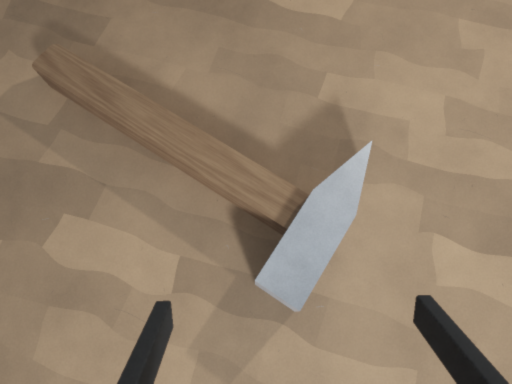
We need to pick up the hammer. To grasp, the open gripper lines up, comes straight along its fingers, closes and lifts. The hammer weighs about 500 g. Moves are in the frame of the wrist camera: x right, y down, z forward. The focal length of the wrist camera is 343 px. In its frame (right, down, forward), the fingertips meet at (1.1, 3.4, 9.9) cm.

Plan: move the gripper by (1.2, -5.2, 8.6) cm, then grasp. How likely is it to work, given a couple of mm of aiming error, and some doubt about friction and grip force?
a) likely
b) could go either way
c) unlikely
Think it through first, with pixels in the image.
Open fingertips: (234, 159) and (362, 156)
Their height above the table: 3.5 cm
Way in: clear.
Between the pads: nothing. They close 0.8 cm short of it.
Answer: c
